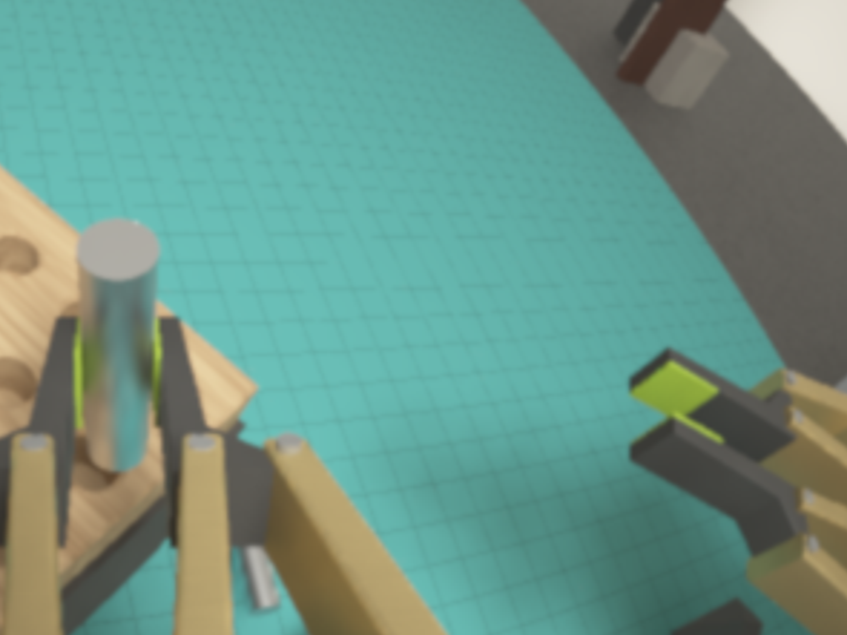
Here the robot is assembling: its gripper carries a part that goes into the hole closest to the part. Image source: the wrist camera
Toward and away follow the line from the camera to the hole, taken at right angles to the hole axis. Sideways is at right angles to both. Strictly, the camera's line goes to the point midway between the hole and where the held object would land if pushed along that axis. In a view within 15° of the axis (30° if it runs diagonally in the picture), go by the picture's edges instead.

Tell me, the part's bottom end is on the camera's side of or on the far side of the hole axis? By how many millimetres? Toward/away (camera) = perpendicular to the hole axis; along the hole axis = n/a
0 mm
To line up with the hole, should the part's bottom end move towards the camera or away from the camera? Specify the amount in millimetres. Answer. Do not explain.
0 mm
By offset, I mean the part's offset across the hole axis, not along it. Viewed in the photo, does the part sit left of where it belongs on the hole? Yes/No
No
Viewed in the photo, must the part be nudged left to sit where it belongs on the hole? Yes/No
Yes
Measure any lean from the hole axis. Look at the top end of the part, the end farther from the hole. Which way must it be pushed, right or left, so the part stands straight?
Right
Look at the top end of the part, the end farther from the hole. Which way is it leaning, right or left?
Left
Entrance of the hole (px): (92, 459)
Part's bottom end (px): (117, 445)
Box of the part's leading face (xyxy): [87, 419, 148, 471]
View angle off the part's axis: 30 deg
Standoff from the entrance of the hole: 12 mm
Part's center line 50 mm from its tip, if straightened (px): (168, 333)
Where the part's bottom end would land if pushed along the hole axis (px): (107, 465)
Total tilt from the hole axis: 13 deg
